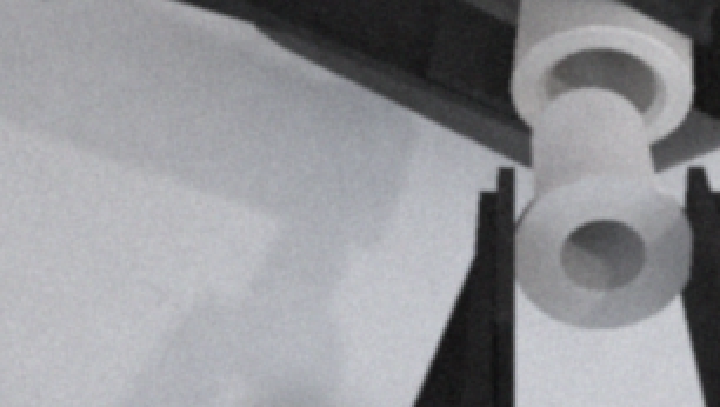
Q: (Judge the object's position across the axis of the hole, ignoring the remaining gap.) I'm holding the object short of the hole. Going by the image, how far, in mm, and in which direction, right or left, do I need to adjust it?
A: 1.7 mm, right

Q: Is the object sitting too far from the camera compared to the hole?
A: Yes

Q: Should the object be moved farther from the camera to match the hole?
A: No

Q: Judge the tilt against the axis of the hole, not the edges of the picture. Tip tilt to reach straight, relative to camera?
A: 20° toward the camera.

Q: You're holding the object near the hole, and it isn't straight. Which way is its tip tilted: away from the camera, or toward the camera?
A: away

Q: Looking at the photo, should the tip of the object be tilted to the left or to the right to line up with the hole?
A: To the right.

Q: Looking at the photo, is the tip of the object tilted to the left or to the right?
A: To the left.

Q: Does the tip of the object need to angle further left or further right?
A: Further right
